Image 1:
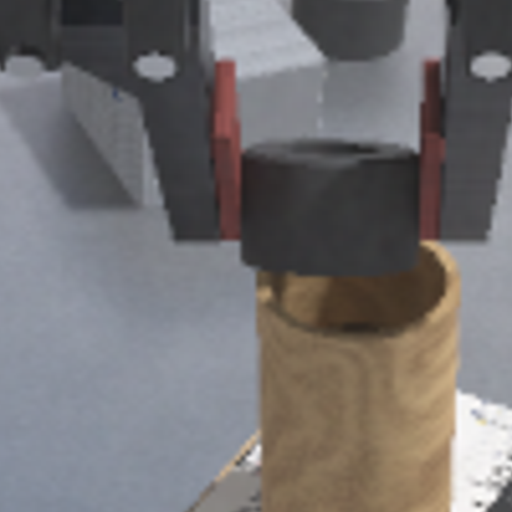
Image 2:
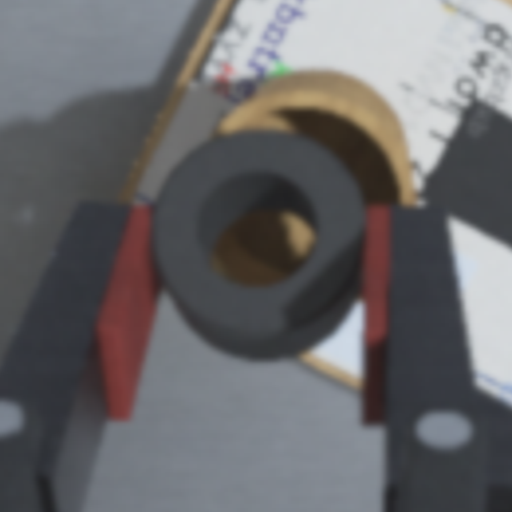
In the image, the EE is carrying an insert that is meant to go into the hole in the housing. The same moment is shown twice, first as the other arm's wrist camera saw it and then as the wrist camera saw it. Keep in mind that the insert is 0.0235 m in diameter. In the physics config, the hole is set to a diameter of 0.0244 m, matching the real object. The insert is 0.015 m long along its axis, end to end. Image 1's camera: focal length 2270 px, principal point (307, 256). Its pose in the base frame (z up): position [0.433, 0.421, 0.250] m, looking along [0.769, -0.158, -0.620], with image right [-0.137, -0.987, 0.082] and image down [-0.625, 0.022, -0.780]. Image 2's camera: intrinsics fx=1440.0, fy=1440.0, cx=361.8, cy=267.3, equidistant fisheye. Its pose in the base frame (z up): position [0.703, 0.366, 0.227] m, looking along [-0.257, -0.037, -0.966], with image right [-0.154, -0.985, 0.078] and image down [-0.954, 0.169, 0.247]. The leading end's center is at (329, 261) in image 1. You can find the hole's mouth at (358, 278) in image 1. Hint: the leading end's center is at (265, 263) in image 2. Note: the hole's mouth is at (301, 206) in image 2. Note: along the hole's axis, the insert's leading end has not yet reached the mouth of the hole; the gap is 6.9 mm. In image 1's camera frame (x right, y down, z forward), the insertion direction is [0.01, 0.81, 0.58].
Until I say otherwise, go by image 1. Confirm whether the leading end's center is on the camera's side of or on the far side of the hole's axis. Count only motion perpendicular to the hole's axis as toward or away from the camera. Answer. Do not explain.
Camera's side
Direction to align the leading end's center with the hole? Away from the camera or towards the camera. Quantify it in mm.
Away, 6 mm
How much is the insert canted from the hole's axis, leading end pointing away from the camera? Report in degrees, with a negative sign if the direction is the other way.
-26
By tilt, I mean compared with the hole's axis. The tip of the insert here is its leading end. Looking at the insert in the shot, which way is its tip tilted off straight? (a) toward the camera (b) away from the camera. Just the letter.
a
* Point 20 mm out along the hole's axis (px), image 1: (359, 154)
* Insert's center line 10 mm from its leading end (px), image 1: (330, 186)
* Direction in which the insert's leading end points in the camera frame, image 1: [-0.02, 0.99, 0.17]
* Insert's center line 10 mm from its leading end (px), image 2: (260, 240)
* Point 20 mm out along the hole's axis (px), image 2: (291, 236)
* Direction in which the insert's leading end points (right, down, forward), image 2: [0.00, 0.25, 0.97]
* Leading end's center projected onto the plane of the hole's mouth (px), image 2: (270, 252)
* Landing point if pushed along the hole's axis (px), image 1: (329, 303)
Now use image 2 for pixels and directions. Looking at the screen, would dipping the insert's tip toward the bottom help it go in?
No
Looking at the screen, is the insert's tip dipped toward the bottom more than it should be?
Yes
